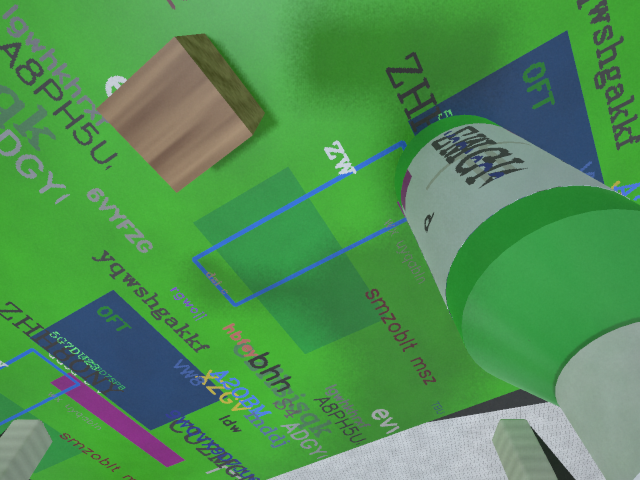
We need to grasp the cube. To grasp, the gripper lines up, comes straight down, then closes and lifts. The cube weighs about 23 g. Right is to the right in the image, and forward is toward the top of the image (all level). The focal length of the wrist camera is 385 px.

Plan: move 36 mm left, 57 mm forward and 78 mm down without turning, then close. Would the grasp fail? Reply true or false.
false

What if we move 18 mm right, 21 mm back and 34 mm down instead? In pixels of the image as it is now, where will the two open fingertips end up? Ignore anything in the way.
[179, 378] and [492, 378]
